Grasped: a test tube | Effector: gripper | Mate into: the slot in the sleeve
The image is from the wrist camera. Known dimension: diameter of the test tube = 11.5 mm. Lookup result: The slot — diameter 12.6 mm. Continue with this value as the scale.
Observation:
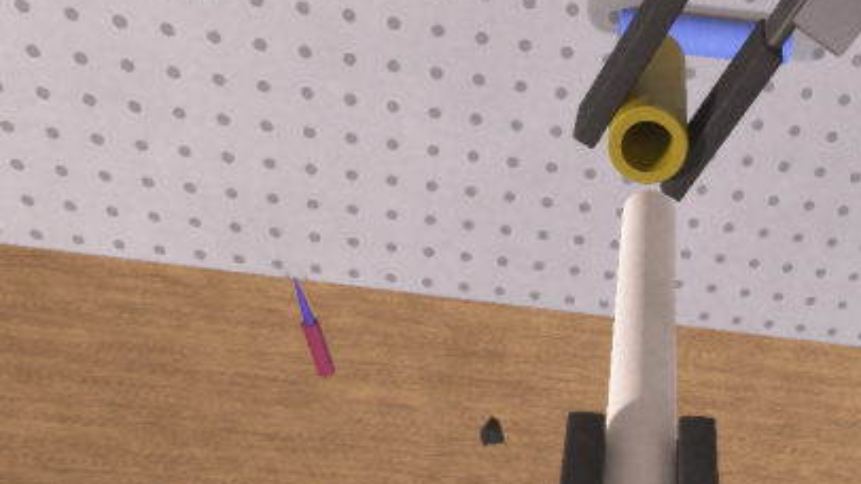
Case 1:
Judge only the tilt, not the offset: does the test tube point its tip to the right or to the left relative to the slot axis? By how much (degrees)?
0°
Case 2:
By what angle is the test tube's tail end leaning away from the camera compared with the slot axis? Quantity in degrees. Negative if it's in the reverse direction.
0
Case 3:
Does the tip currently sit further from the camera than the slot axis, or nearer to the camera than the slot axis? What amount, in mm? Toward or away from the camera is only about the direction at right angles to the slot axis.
3.6 mm further
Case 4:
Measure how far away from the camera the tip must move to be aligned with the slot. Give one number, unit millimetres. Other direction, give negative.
-3.6
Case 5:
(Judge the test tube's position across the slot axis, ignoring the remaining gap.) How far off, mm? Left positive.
-1.0 mm
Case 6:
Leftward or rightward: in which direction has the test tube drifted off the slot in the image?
Rightward
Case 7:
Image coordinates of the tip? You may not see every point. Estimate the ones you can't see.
(649, 211)
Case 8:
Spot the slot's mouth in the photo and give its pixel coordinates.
(647, 146)
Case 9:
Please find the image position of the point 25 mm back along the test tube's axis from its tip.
(647, 271)
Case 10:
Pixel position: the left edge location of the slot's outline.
(620, 145)
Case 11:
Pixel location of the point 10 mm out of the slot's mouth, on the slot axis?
(646, 166)
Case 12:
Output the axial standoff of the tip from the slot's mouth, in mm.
24.7
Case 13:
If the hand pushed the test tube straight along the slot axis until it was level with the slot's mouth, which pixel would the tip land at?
(651, 161)
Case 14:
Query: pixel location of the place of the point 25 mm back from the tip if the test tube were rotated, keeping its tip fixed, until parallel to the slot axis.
(647, 271)
